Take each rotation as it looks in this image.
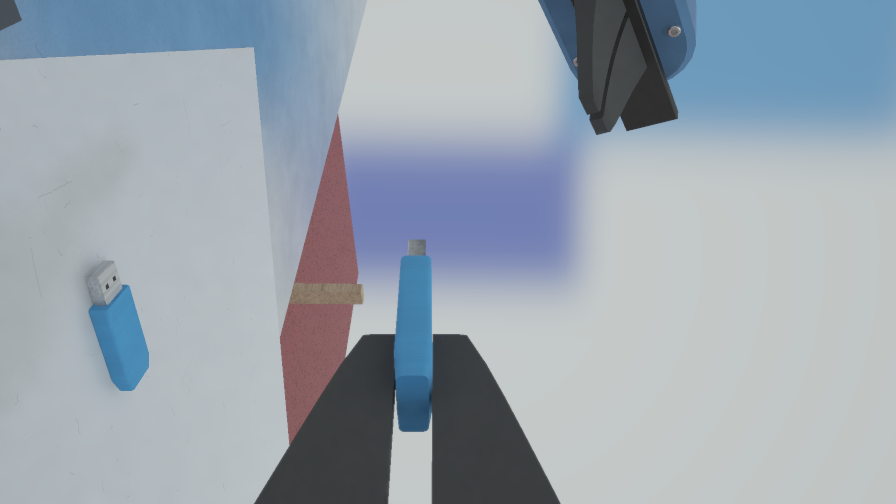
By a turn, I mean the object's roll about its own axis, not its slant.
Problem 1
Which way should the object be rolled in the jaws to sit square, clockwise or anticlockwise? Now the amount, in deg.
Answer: 0 deg
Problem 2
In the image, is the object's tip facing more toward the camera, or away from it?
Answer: away
